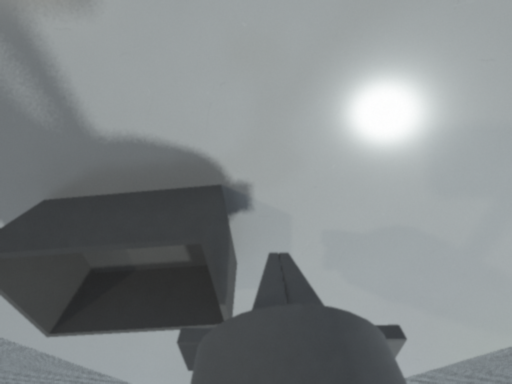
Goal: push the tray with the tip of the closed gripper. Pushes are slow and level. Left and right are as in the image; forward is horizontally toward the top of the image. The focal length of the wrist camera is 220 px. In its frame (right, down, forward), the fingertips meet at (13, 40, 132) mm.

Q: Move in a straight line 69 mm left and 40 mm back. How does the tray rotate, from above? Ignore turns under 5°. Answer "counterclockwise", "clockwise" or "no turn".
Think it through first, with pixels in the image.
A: The push goes from (278, 259) to (175, 300).
In the image, it goes mostly left.
The center of mass is at (138, 254). Projected to the push's height, it's at (119, 285).
The push's line passes below the center of mass.
Pushing left, below the center of mass, turns it clockwise.
Answer: clockwise

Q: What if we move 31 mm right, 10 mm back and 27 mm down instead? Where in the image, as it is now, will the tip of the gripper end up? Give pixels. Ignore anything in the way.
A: (316, 239)

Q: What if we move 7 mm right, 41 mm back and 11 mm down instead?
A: (283, 287)

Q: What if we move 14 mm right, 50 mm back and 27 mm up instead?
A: (301, 352)
